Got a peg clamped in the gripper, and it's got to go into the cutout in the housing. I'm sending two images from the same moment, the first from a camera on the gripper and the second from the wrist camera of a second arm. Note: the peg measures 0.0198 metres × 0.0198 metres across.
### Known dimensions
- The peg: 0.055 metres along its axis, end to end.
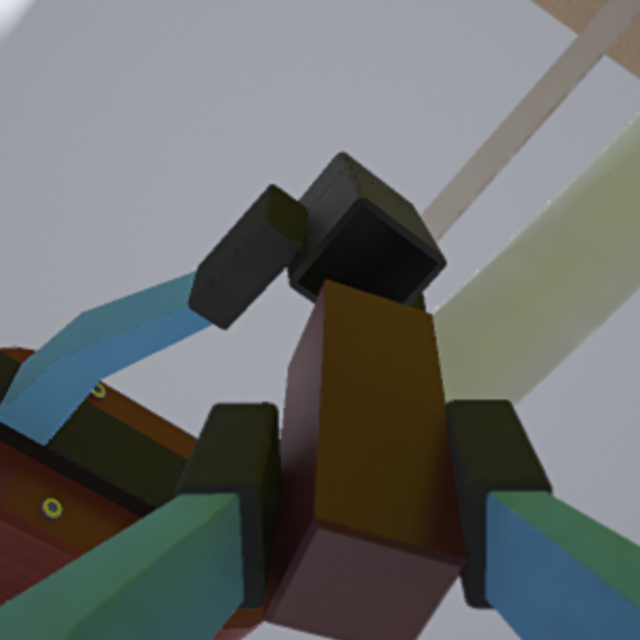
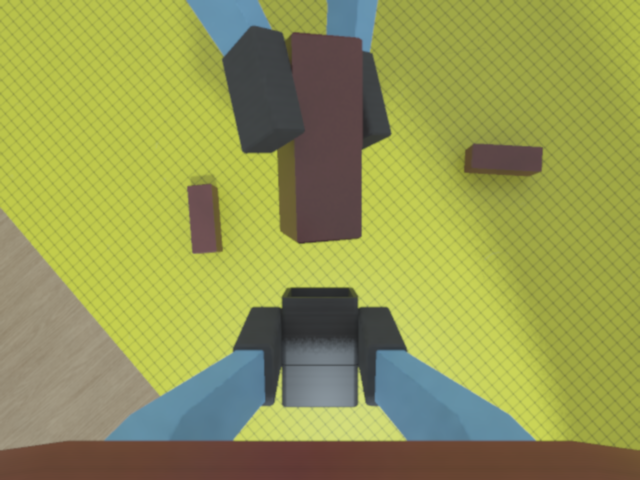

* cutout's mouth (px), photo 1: (368, 272)
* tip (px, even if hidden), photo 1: (358, 338)
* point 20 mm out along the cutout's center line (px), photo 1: (384, 318)
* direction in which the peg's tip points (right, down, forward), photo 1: [0.02, -0.50, 0.87]
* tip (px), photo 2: (318, 236)
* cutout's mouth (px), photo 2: (320, 291)
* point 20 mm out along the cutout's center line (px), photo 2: (320, 230)
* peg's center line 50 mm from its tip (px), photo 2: (316, 63)
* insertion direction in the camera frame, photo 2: [0.00, 1.00, 0.02]
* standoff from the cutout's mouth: 18.1 mm
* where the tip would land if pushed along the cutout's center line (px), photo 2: (318, 294)
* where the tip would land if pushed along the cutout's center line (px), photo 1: (346, 295)

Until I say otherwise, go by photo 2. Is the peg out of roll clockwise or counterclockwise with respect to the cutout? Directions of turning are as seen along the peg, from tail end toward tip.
counterclockwise

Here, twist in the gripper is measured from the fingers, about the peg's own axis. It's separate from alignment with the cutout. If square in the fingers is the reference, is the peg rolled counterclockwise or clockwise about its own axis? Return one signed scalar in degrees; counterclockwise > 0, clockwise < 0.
-22.0

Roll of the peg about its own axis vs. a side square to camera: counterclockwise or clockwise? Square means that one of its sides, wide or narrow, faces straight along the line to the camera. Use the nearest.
counterclockwise

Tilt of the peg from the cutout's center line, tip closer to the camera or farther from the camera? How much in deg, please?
farther, 10.1 degrees

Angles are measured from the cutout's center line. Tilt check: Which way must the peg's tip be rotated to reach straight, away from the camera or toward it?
The tip must be rotated 10.1° toward the camera.

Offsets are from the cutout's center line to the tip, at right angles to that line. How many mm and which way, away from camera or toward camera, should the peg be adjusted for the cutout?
6.4 mm away from the camera.

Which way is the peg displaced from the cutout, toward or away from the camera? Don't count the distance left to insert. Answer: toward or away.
toward

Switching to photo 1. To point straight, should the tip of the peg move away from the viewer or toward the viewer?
away

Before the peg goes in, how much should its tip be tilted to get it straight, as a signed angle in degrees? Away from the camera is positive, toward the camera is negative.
+4.9°
